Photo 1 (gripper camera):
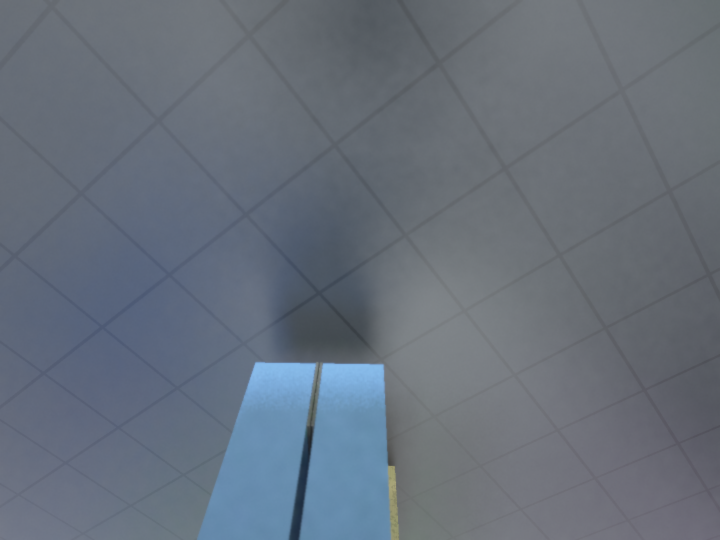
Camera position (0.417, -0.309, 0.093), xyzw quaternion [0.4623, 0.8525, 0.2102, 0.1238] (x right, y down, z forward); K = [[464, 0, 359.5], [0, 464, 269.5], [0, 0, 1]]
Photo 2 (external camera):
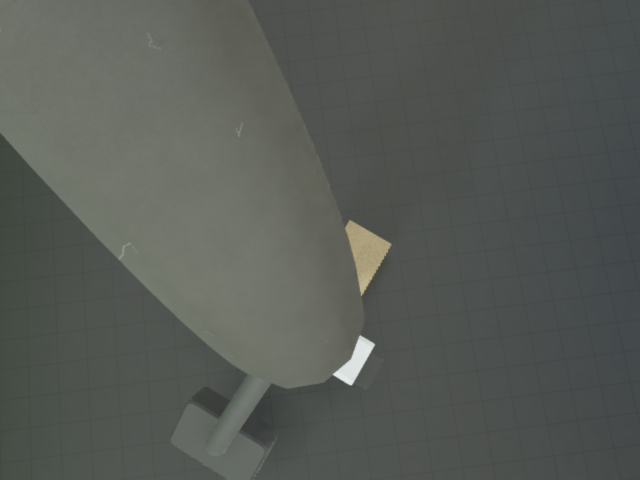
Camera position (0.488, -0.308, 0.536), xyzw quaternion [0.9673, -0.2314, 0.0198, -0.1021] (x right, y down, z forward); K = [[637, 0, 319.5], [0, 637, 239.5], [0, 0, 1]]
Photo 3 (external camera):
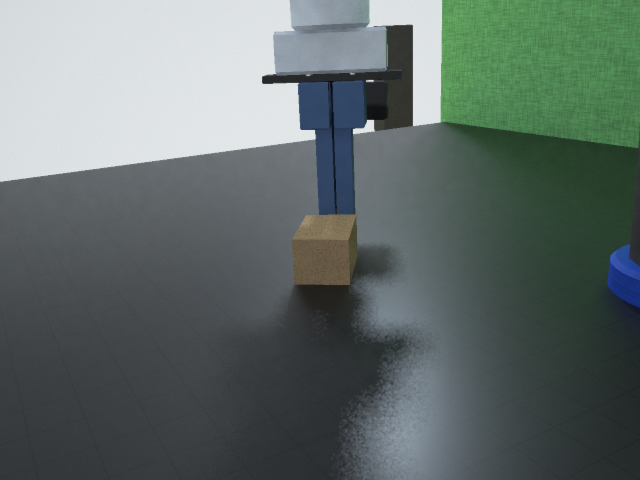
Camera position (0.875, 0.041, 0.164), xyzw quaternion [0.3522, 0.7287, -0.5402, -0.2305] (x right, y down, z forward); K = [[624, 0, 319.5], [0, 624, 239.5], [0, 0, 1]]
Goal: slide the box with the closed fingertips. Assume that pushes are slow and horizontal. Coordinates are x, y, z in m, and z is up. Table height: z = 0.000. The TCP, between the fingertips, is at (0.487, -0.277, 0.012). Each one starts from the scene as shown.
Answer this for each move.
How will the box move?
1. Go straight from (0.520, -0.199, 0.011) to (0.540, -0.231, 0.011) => It slides along with almost no turn.
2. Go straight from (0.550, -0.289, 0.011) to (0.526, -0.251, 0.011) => It slides, and turns clockwise by about 45° (seen from above).
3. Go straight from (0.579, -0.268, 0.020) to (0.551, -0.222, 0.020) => It slides, and turns counterclockwise by about 45° (seen from above).
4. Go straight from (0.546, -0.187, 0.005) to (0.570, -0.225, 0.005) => It slides, and turns clockwise by about 40° (seen from above).
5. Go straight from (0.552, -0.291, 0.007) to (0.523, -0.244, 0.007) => It slides, and turns clockwise by about 50° (seen from above).
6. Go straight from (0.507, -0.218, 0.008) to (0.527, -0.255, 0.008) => It slides, and turns counterclockwise by about 45° (seen from above).
